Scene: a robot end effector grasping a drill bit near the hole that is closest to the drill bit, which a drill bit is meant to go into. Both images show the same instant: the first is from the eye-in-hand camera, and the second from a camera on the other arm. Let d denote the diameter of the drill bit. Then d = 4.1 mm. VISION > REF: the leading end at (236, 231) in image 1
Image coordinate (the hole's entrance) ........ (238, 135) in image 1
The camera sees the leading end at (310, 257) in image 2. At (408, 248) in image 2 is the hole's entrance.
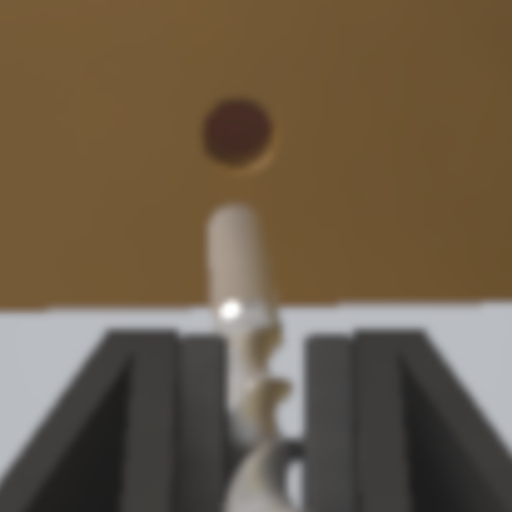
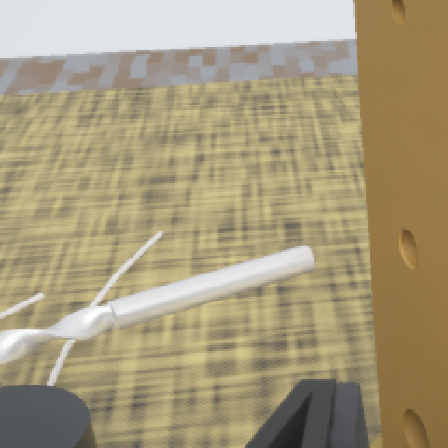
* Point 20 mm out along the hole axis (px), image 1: (238, 193)
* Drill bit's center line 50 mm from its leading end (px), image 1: (262, 444)
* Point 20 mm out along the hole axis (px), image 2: (283, 280)
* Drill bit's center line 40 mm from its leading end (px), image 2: (28, 340)
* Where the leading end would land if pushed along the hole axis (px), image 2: (395, 237)
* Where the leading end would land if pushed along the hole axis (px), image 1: (236, 187)
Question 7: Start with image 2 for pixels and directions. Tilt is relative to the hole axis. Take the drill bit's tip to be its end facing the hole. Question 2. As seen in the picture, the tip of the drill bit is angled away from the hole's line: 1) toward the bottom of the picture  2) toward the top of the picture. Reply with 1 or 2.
2
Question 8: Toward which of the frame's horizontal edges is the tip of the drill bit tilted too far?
Toward the top edge
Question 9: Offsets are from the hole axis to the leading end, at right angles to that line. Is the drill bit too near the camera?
No
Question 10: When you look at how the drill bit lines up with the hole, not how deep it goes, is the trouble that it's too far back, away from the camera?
Yes
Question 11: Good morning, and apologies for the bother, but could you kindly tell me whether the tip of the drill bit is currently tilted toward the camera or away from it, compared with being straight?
Away
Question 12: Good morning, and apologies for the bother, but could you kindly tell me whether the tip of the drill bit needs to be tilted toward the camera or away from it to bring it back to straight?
Toward
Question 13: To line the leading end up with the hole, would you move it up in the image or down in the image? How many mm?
Down, 2.1 mm
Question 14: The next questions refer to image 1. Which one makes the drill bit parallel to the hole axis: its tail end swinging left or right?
Left
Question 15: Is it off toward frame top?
No
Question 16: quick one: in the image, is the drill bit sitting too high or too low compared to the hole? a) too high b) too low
b
